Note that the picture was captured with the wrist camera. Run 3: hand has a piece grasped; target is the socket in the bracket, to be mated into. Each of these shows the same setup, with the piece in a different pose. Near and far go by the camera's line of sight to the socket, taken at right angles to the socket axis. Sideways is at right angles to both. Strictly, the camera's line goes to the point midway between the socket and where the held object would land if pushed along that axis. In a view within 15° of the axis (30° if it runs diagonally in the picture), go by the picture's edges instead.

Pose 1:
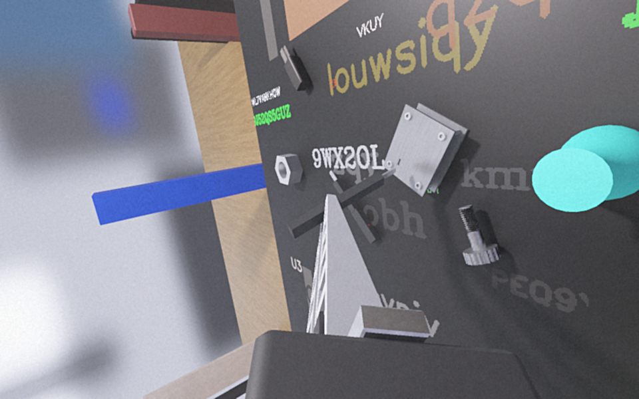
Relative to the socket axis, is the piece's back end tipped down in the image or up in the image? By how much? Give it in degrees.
15° down
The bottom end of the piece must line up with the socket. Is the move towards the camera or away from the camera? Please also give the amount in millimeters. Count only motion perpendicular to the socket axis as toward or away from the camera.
4.2 mm away
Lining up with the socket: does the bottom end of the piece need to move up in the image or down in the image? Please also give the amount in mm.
4.4 mm up
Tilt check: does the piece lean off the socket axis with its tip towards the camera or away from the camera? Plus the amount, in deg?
15° towards

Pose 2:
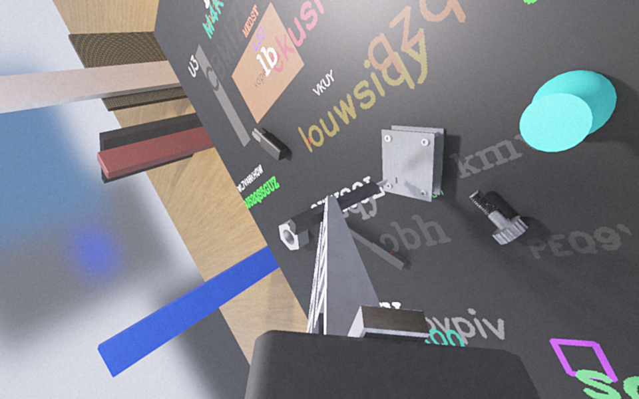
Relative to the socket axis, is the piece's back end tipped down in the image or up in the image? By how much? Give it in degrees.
4° up
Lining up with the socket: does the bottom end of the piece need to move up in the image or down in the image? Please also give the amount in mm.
3.2 mm down
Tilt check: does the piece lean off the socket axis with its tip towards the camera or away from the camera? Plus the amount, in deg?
7° towards

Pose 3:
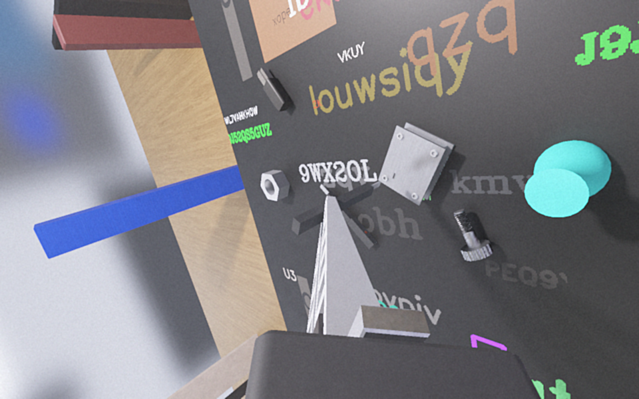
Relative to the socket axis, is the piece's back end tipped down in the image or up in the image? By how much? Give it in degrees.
0°
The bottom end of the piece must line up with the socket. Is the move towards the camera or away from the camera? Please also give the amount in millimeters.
0.0 mm
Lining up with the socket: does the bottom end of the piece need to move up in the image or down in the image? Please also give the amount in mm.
0.0 mm
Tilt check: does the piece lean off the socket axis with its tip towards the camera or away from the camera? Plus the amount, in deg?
0°

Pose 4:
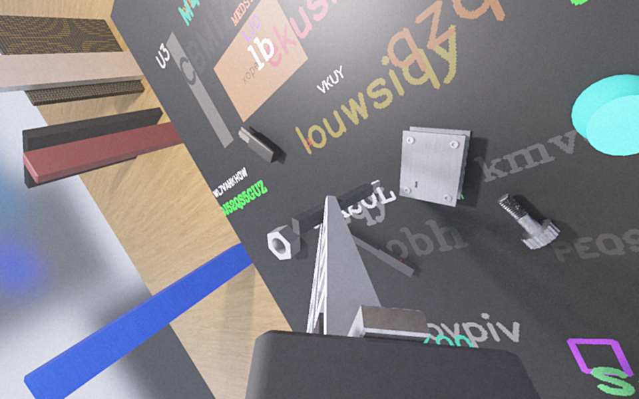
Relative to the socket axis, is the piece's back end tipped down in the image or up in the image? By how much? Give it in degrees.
8° up
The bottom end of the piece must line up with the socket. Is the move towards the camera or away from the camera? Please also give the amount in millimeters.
17.3 mm towards
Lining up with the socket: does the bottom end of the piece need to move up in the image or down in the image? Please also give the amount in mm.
17.6 mm down
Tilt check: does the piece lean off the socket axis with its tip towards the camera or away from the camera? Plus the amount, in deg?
6° towards

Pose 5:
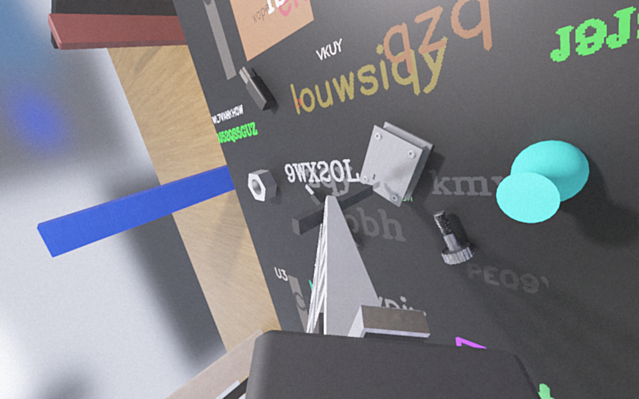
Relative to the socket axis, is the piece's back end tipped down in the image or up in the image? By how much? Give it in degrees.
1° up
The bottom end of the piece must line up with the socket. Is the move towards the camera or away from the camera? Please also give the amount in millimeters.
4.7 mm away
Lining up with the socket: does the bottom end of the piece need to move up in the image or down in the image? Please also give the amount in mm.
6.2 mm up
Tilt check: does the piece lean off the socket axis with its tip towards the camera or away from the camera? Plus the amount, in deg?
1° away

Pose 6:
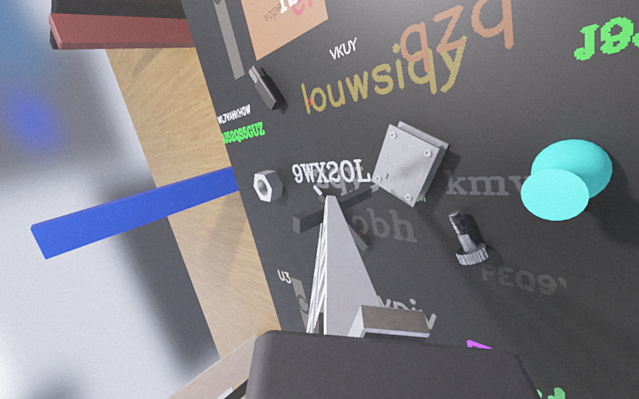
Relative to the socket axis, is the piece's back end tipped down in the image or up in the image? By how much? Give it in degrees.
1° up
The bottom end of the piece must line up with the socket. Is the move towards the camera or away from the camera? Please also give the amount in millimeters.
4.4 mm towards
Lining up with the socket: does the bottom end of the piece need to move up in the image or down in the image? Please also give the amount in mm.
3.3 mm up
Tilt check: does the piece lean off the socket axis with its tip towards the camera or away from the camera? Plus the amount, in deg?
3° away

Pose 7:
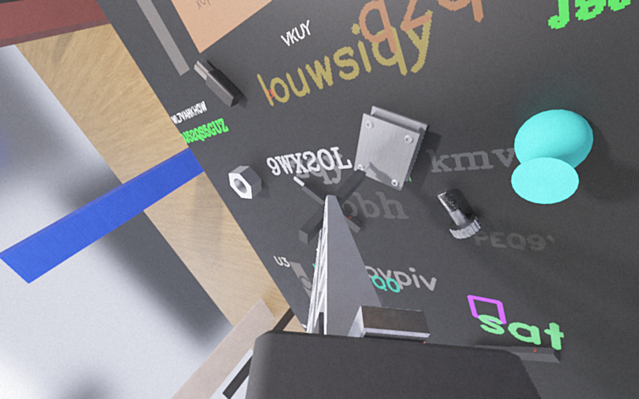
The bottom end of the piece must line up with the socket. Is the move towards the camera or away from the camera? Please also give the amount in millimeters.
0.1 mm towards
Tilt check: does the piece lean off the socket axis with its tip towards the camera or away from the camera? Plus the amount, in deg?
0°

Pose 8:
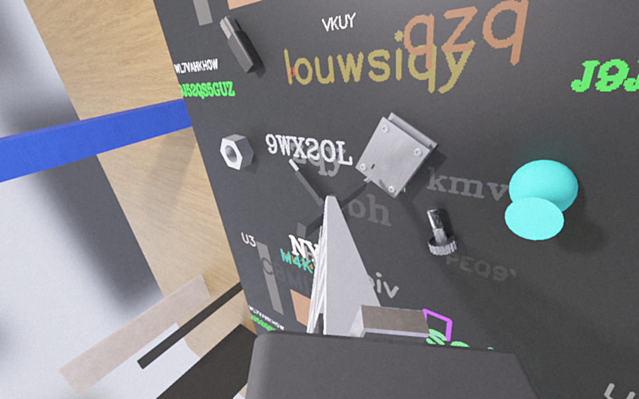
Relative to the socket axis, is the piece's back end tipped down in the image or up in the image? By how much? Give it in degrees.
0°
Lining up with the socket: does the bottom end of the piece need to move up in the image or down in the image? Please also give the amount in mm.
5.8 mm up
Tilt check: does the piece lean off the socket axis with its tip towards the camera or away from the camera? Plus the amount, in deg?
2° away
